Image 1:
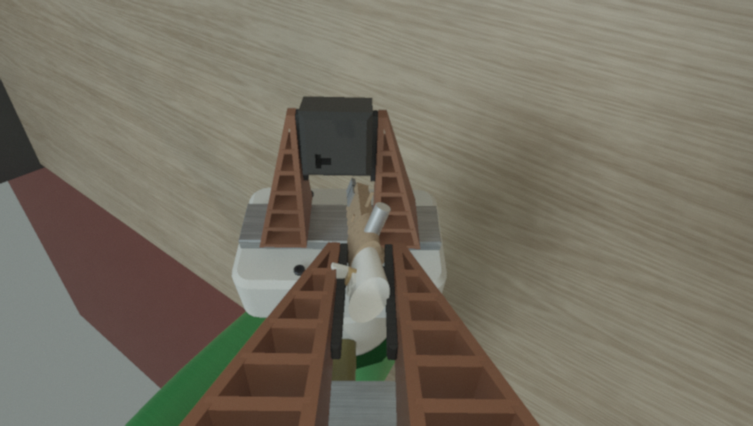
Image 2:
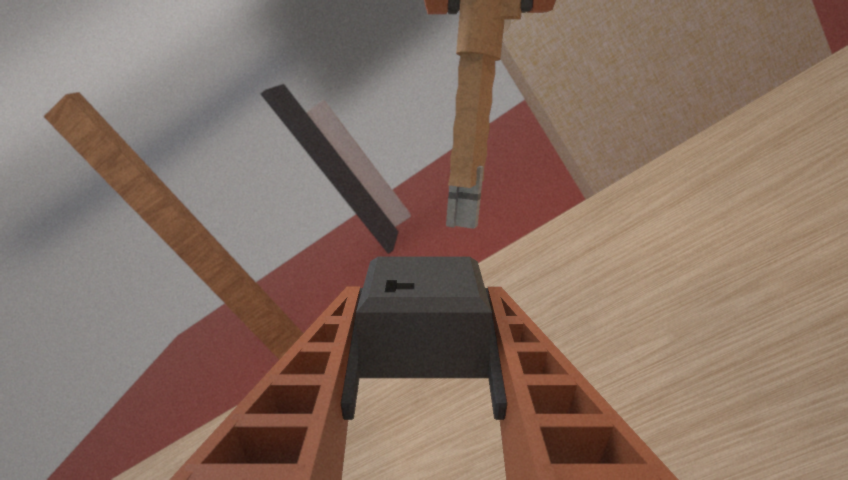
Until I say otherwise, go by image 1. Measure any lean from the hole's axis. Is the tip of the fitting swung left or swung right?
It's swung left.

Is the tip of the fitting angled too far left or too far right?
Too far left

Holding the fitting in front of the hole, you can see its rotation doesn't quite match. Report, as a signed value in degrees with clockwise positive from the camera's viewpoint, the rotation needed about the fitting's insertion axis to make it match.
-20 degrees

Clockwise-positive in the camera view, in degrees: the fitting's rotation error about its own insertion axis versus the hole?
20°

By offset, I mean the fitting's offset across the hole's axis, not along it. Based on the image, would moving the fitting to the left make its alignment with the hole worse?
No

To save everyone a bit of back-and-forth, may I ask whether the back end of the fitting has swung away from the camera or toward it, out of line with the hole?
Toward

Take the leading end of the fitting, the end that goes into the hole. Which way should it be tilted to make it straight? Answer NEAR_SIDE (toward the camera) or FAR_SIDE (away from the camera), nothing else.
NEAR_SIDE

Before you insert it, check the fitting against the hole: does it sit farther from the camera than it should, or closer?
Farther

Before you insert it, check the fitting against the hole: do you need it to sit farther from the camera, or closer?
Closer

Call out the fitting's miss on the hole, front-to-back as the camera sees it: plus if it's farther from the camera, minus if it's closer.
+1 mm
